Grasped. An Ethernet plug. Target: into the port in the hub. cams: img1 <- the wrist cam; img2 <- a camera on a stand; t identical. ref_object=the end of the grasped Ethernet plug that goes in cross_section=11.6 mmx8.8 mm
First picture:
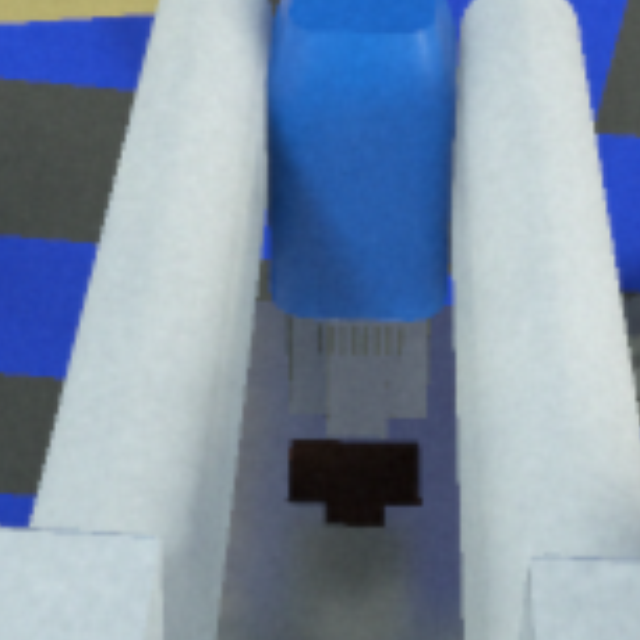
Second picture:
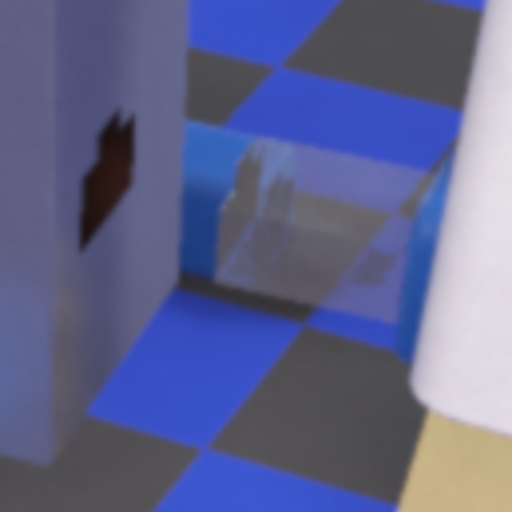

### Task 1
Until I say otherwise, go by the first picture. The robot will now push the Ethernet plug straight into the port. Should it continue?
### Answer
Yes. It's lined up and straight, so guide it straight in.

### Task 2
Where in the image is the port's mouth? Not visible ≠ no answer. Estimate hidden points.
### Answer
(354, 471)

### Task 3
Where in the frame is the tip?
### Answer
(358, 387)

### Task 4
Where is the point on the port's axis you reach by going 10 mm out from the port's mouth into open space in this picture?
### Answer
(358, 397)

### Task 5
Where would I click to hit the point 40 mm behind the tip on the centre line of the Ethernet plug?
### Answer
(363, 9)

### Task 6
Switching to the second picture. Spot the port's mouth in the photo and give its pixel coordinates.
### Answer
(107, 182)

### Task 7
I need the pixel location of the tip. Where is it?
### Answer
(239, 211)

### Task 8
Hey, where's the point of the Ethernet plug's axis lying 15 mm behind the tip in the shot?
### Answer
(423, 251)

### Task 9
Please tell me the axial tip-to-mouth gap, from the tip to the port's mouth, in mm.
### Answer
11 mm

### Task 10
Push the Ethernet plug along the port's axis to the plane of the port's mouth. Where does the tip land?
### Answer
(107, 183)

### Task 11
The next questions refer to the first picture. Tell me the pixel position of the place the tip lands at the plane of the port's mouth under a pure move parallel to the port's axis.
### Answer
(354, 470)
